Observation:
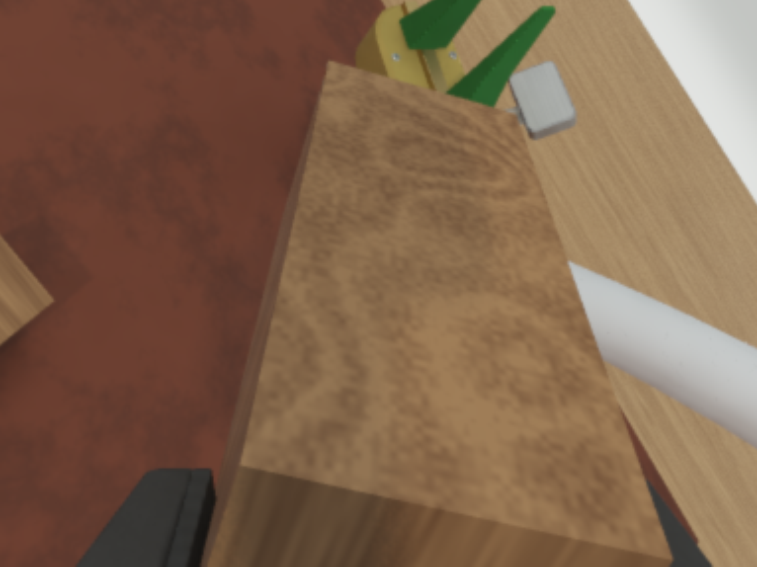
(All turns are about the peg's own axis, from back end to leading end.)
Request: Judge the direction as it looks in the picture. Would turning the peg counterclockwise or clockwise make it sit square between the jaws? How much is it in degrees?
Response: Counterclockwise, 17 degrees
